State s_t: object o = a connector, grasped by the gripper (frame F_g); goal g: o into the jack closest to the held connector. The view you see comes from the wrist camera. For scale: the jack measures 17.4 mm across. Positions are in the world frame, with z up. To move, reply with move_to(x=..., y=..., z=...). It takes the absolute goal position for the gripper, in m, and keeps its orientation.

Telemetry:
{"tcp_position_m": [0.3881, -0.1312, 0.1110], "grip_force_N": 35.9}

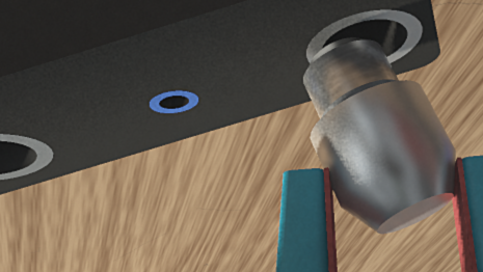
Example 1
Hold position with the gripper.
move_to(x=0.3881, y=-0.1312, z=0.1110)

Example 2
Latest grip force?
35.9 N
